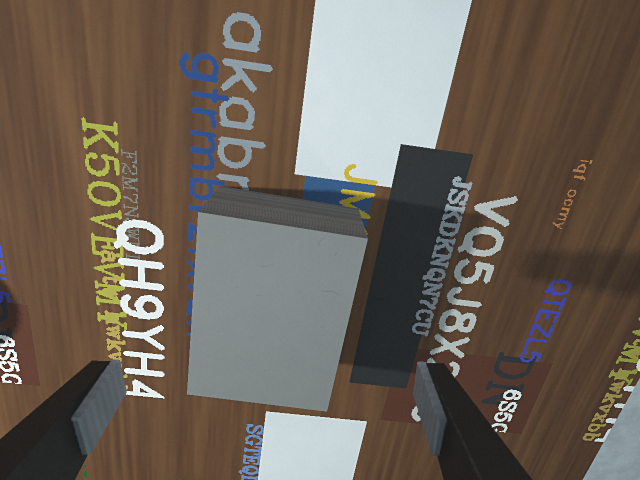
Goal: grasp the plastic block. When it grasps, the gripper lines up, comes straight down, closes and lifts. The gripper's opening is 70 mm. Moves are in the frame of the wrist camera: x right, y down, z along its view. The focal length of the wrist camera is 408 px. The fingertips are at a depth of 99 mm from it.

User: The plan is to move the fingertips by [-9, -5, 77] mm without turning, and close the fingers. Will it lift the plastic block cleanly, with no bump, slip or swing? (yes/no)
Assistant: yes
